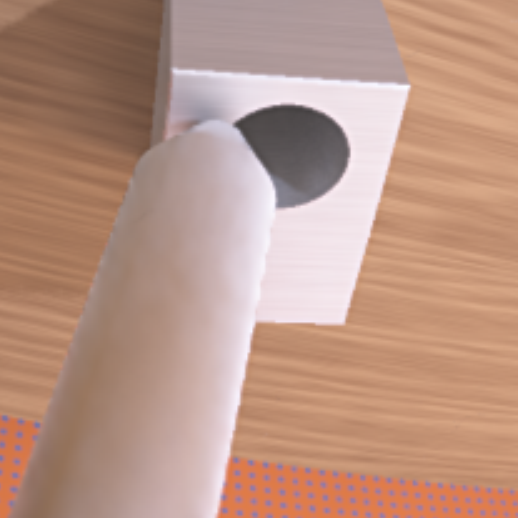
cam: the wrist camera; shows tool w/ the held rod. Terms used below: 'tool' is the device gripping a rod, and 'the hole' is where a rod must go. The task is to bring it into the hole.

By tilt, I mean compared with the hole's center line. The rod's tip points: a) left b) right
b
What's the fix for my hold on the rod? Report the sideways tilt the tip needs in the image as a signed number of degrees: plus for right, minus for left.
-11°
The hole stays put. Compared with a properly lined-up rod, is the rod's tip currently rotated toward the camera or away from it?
The tip is rotated 2° away from the camera.
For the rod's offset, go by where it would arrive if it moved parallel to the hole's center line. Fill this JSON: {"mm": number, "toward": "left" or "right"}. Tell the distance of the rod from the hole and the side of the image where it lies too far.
{"mm": 11.0, "toward": "left"}
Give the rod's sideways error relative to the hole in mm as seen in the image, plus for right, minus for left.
-11.0 mm
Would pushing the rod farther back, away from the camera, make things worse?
No
